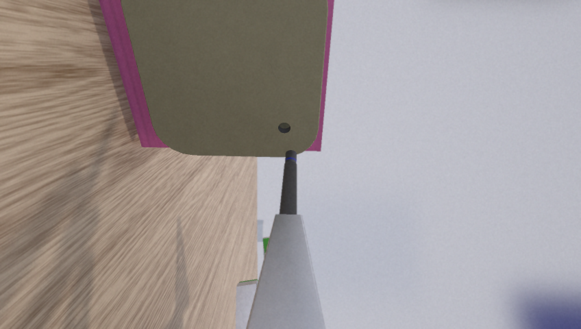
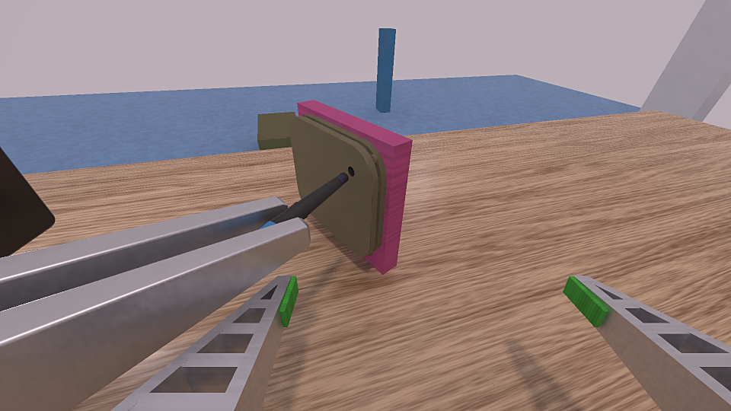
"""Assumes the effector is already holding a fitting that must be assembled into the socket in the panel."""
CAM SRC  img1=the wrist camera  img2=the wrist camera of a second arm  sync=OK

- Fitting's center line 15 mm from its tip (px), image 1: (289, 183)
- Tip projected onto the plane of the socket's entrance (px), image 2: (359, 171)
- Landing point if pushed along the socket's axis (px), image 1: (291, 140)
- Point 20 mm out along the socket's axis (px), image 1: (283, 155)
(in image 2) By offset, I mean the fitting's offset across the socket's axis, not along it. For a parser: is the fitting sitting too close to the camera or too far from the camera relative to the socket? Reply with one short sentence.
It is too close to the camera.
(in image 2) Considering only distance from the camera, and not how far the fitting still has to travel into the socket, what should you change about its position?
Move it farther from the camera
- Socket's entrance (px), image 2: (351, 171)
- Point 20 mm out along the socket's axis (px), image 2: (318, 184)
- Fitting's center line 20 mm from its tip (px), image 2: (317, 197)
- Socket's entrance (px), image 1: (284, 127)
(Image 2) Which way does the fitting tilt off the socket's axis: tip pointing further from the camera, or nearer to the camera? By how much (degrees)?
14 degrees further
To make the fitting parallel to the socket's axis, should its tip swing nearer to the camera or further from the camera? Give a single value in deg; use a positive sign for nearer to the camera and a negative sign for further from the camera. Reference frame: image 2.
14
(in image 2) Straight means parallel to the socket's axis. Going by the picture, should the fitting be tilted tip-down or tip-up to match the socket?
tip-down
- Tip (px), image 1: (291, 153)
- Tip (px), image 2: (344, 176)
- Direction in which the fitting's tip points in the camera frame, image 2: [0.52, -0.51, 0.68]
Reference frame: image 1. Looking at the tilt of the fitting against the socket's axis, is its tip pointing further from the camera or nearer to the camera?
Nearer
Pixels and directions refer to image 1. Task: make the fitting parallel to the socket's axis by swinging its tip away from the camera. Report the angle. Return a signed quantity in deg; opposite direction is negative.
18
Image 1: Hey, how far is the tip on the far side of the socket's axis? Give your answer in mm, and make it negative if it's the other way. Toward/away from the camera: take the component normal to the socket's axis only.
6.8
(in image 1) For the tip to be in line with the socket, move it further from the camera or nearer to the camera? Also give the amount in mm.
6.8 mm nearer
